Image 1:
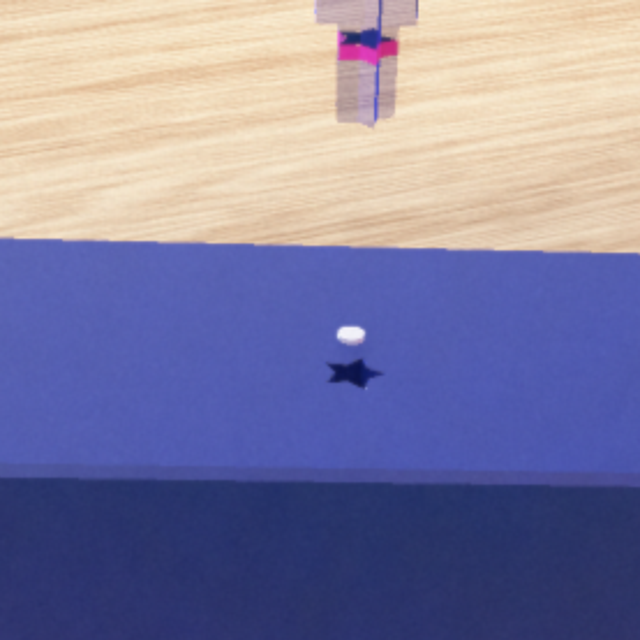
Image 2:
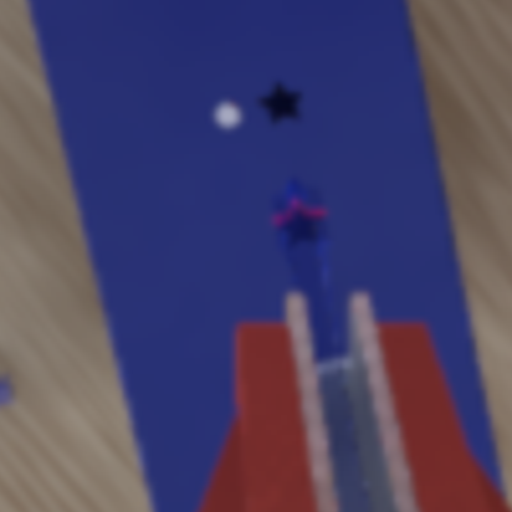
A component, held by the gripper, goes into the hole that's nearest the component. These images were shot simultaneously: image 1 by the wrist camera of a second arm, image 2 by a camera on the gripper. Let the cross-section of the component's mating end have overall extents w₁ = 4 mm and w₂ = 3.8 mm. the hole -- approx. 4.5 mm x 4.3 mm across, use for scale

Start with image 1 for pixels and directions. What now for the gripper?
It's lined up and straight, so guide it straight in.
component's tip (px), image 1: (362, 116)
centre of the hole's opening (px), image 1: (353, 372)
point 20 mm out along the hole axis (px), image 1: (364, 84)
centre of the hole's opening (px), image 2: (282, 103)
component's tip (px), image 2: (296, 197)
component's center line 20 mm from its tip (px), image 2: (320, 336)
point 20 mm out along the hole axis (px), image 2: (299, 208)
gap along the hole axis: 18.0 mm
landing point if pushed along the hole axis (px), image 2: (281, 104)
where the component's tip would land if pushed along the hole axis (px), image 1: (352, 371)
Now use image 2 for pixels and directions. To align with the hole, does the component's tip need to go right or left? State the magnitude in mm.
right, 0.1 mm
